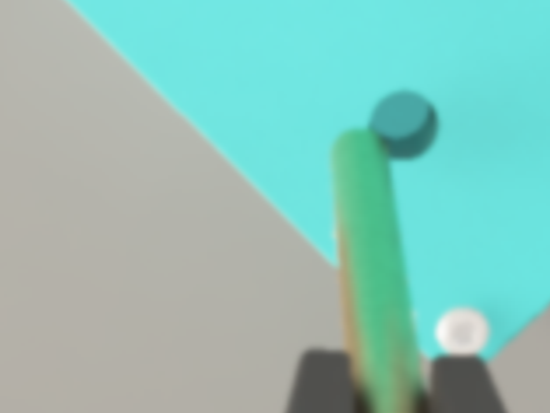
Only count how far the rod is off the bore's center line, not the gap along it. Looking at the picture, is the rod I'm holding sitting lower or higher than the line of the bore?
lower
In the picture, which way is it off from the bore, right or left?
left
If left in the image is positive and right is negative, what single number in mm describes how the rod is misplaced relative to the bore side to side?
+5.4 mm
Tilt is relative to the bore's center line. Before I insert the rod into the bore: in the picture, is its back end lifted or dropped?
Dropped
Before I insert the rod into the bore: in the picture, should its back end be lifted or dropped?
Lifted
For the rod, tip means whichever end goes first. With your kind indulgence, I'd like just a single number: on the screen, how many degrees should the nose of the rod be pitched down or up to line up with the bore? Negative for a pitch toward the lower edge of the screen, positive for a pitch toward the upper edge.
-10.9°
